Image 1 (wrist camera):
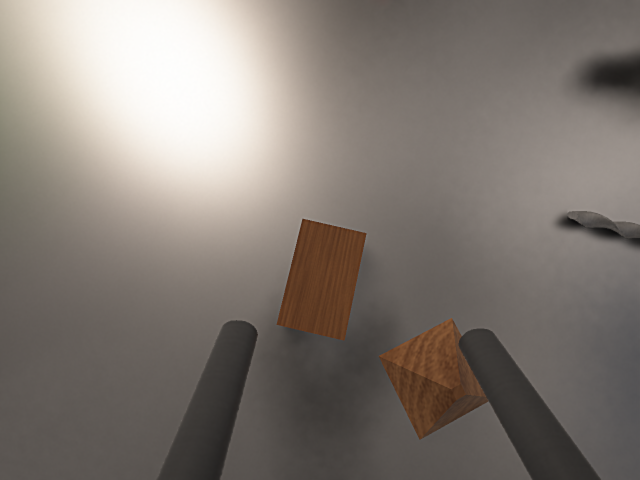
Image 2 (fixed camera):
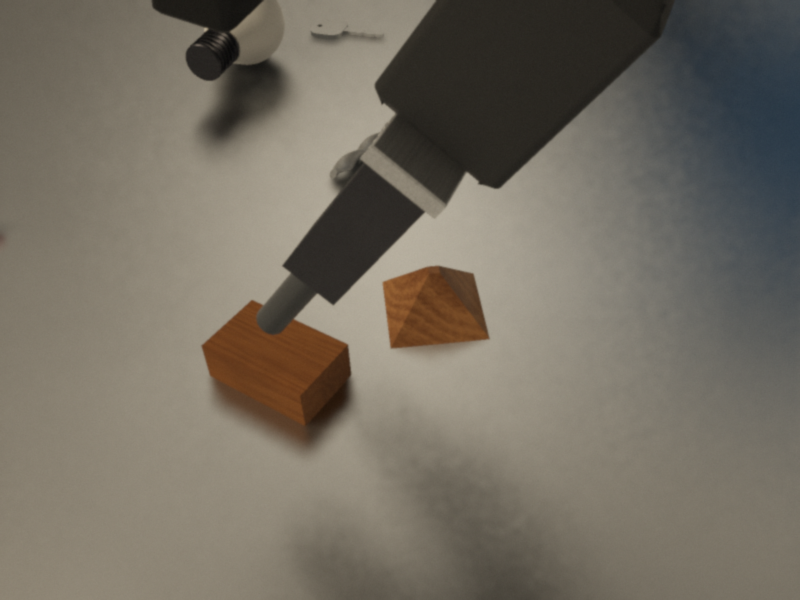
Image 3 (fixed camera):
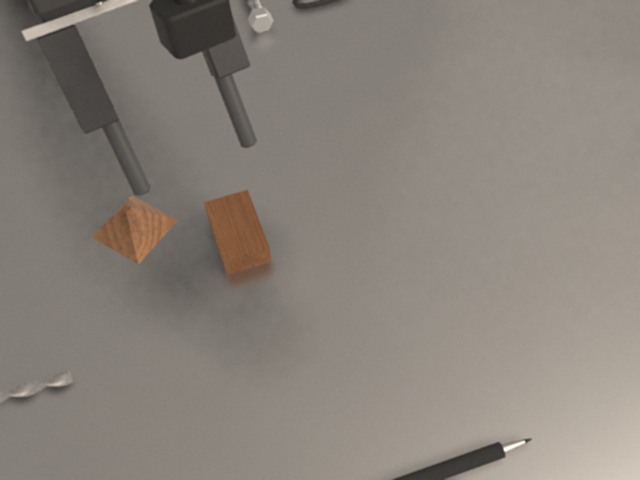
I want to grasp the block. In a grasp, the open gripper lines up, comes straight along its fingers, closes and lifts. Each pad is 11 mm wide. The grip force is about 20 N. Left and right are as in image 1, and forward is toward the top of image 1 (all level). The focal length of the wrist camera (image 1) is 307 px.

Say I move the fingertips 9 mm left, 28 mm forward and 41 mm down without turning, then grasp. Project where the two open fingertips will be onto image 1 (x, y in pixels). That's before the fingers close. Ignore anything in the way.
(257, 258) and (394, 263)

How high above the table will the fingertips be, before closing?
25 mm

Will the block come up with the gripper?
No

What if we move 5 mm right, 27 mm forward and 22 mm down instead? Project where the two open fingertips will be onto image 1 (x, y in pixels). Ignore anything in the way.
(282, 257) and (438, 263)

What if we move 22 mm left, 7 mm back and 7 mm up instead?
(179, 356) and (397, 363)

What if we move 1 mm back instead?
(258, 333) and (456, 339)

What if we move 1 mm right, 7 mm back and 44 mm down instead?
(277, 334) and (416, 338)

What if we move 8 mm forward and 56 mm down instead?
(278, 301) and (405, 305)

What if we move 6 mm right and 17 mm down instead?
(281, 325) and (450, 330)
